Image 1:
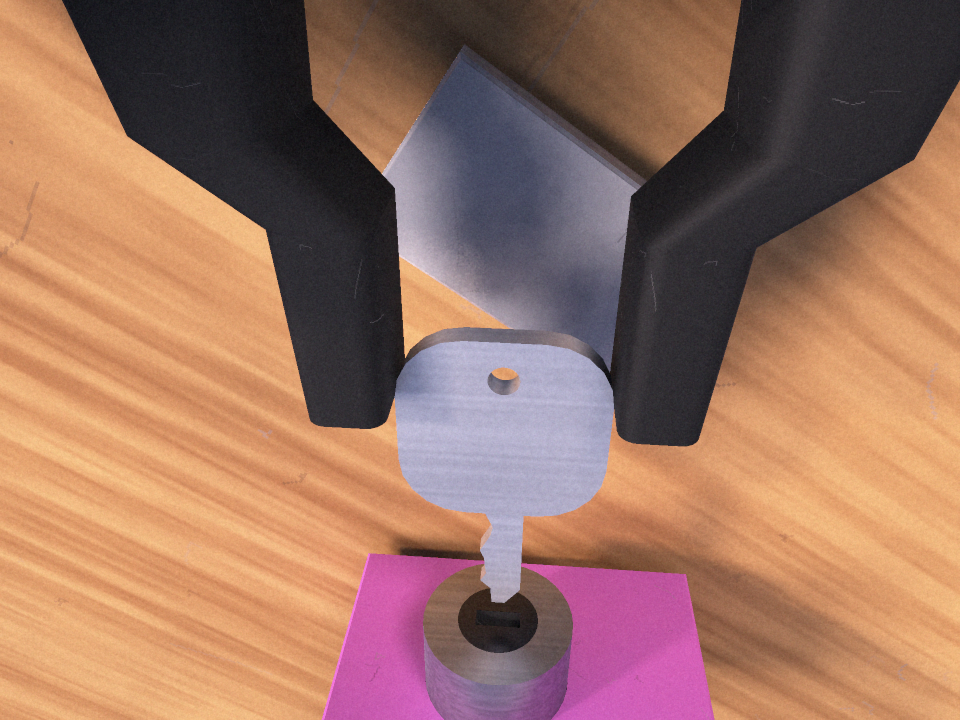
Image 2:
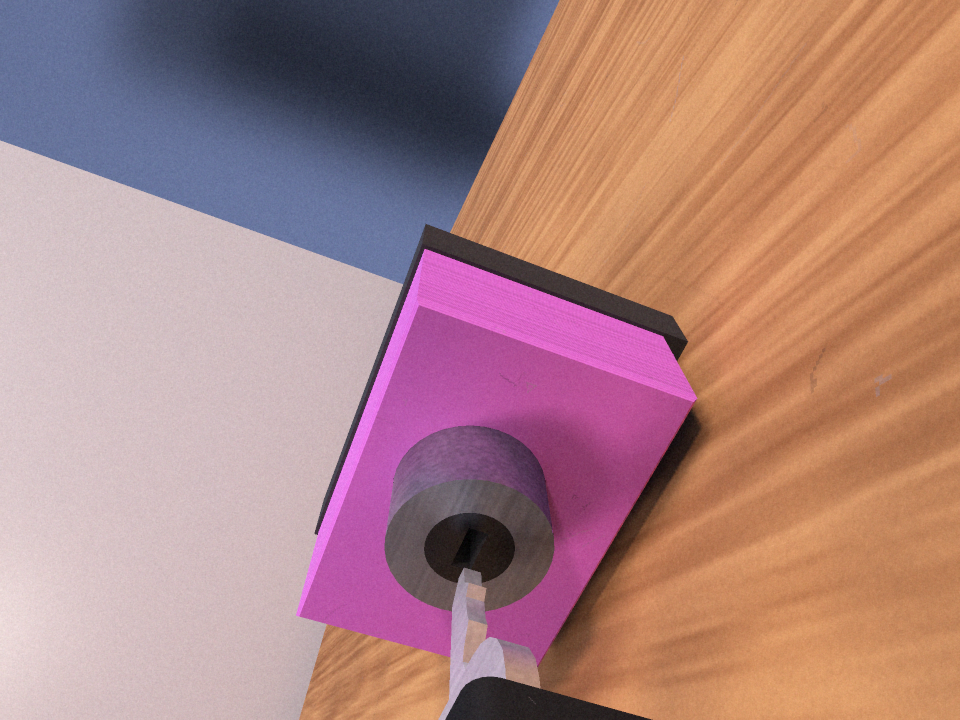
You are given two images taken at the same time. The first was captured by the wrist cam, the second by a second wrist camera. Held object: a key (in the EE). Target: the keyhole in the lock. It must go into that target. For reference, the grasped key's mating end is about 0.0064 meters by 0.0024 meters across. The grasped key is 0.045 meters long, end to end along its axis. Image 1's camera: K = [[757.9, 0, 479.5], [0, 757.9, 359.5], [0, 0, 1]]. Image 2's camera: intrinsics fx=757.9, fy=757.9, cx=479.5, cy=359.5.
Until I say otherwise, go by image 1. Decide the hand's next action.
It's lined up and straight, so push it straight in.
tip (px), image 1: (498, 596)
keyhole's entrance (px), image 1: (497, 618)
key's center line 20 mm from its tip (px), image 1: (501, 496)
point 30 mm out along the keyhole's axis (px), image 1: (502, 467)
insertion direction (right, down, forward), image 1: [-0.01, 0.85, 0.52]
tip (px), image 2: (469, 575)
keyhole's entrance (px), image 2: (469, 549)
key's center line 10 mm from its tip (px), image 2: (469, 634)
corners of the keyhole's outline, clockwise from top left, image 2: (468, 527), (488, 533), (470, 570), (451, 564)
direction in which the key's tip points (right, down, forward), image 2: [-0.01, -0.44, 0.90]
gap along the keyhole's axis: 5.1 mm
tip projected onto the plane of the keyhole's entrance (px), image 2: (469, 549)
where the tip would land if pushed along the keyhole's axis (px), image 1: (497, 618)
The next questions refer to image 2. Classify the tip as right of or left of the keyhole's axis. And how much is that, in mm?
0.0 mm
